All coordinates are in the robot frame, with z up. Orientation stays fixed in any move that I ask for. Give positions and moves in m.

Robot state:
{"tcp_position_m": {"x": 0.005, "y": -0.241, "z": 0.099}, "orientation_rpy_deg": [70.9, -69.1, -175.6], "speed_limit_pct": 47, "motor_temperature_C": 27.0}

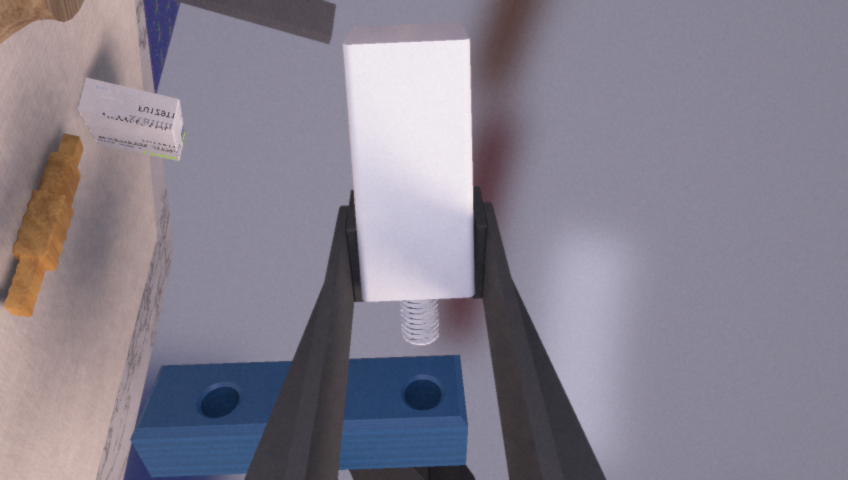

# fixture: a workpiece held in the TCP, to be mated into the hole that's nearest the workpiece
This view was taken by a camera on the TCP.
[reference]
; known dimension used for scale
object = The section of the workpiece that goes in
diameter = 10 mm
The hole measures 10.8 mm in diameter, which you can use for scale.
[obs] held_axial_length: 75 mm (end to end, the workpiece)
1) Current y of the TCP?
-0.241 m
